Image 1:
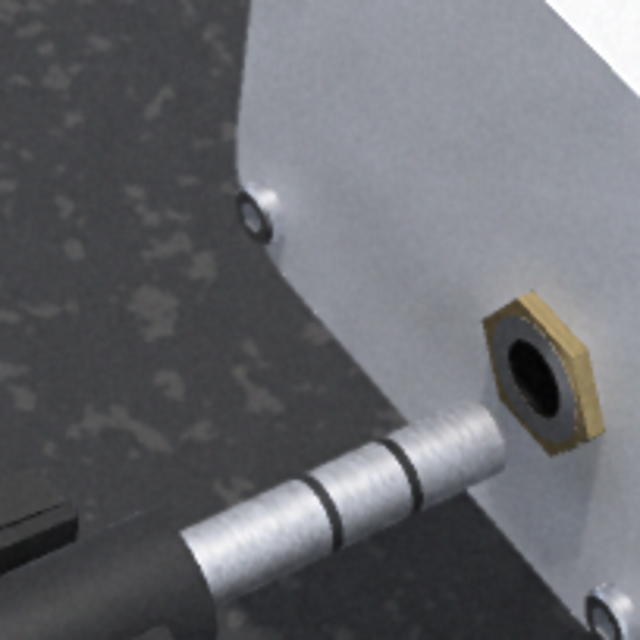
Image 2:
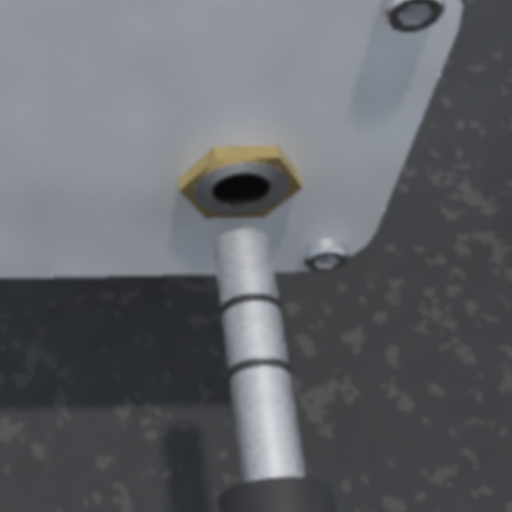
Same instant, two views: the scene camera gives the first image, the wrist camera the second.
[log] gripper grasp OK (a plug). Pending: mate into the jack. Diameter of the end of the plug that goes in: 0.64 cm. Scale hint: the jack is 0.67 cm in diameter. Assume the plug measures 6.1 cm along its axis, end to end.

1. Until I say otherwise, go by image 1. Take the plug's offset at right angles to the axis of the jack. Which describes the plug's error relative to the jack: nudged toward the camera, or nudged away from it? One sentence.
It's nudged away from the camera.
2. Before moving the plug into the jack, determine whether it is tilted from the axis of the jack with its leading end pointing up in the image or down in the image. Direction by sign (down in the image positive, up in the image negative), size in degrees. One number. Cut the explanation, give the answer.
0
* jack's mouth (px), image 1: (534, 378)
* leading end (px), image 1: (491, 431)
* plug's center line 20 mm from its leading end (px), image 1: (282, 530)
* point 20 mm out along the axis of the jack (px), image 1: (324, 474)
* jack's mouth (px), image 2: (241, 189)
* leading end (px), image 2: (240, 236)
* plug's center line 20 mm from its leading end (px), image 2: (263, 401)
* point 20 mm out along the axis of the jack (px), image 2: (262, 351)
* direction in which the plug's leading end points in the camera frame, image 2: [-0.02, -0.81, 0.58]
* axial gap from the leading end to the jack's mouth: 3.6 mm
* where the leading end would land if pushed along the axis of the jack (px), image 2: (237, 210)
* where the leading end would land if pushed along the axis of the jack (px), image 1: (528, 415)
